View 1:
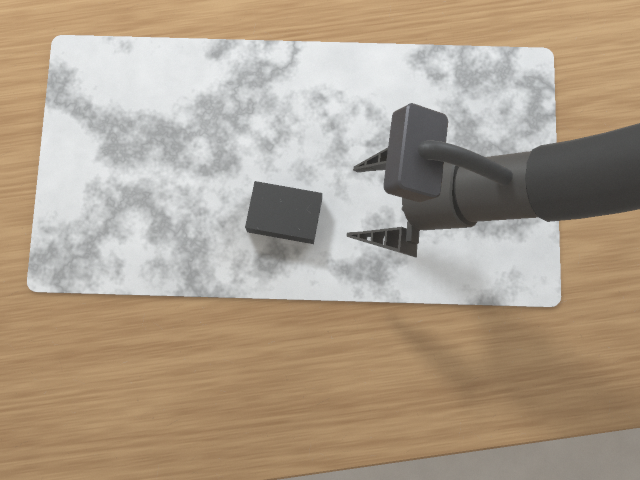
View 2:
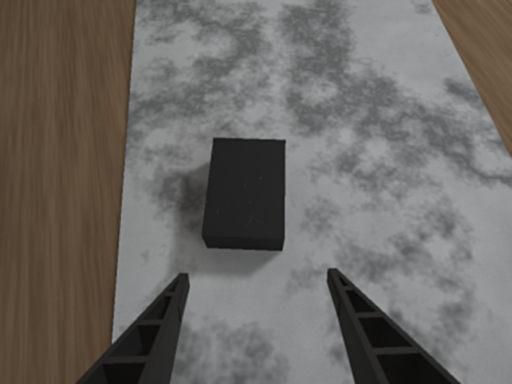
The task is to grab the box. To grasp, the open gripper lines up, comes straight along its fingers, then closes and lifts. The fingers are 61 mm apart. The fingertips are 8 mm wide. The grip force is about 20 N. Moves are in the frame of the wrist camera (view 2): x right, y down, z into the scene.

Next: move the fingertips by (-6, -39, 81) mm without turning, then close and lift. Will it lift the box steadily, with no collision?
Yes

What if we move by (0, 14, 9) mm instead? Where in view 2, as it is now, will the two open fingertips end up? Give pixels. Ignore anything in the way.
(193, 305) and (323, 301)

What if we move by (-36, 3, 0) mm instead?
(108, 287) and (245, 283)

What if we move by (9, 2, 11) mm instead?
(213, 278) and (341, 273)

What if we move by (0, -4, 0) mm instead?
(189, 269) and (326, 265)

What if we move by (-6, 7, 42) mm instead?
(192, 273) and (300, 270)

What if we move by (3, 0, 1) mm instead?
(197, 279) and (334, 274)

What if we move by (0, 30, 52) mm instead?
(206, 308) and (308, 305)
